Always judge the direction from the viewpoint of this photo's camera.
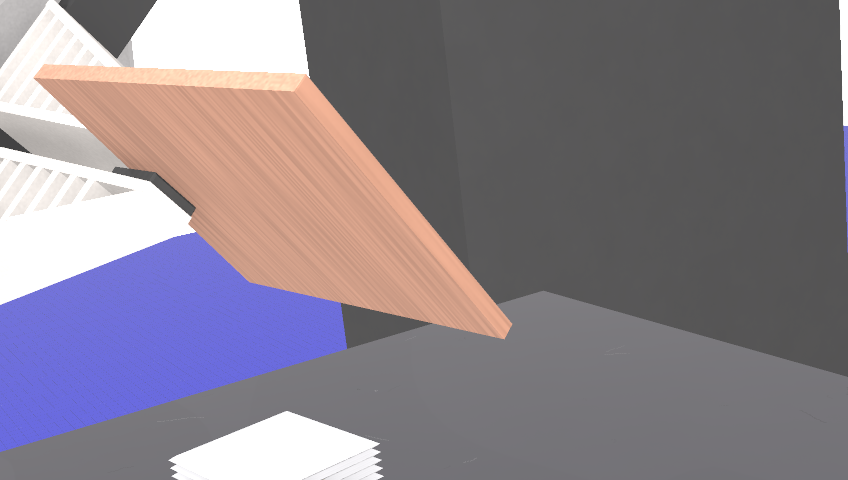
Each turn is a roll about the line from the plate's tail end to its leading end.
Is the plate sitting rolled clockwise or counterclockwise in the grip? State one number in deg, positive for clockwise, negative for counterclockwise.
+3
